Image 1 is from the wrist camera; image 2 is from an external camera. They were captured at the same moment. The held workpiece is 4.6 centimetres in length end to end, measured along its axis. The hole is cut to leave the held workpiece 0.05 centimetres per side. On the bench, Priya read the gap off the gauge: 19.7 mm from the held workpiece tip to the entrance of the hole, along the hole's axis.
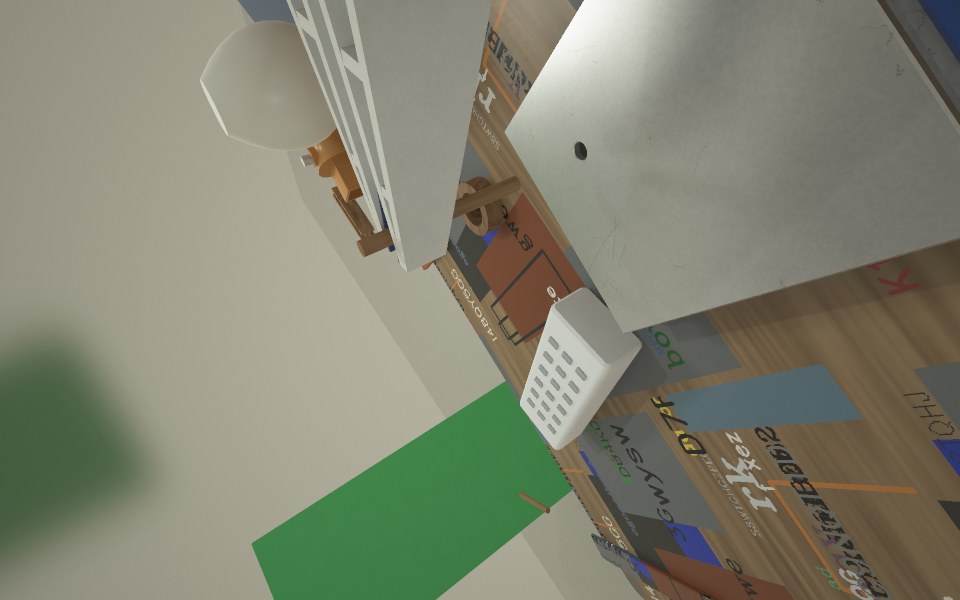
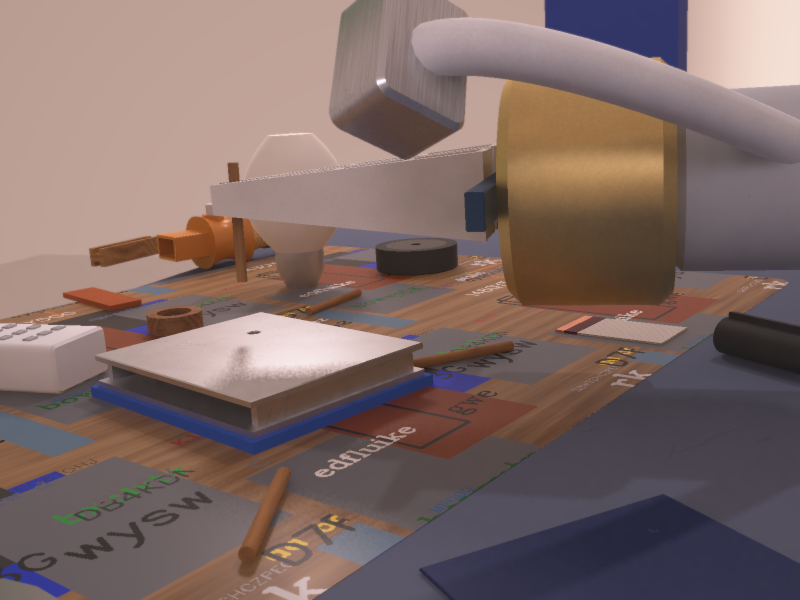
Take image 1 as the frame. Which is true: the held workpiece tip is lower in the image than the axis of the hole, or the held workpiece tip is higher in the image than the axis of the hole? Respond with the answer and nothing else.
Lower

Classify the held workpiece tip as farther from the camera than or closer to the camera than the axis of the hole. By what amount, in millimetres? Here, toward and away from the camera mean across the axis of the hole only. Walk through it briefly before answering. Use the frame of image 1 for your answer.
Image 1: tip at [516, 183], hole at [579, 151]
Image 2: tip at [242, 281], hole at [253, 332]
Let g be the gap along the axis, d the offset away from image 1's camera, and s the offset downward in image 1
s ≈ 0.9 mm
In image 1 it looks 18.3 mm out along the axis: 0.76 g + 0.64 d = 18.3
In image 2 it looks 20.1 mm out along the axis: 0.97 g + 0.22 d - 0.08 s = 20.1
Solving: g = 19.6 mm, d = 5.3 mm
=> Farther, 5.3 mm

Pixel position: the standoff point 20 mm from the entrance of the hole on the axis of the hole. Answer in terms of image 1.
[523, 176]

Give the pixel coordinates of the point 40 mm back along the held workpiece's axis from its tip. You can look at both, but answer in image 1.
[383, 239]

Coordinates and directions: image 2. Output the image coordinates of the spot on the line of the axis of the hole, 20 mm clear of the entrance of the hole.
[249, 282]

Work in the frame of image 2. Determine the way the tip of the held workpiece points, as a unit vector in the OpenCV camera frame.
[0.04, 0.98, 0.21]

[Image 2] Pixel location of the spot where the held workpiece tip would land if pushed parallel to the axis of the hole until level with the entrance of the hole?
[246, 330]

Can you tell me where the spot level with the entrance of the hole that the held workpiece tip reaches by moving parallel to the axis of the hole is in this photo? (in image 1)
[570, 159]

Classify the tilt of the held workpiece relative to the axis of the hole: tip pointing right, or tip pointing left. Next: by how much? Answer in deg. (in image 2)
Left, 1°
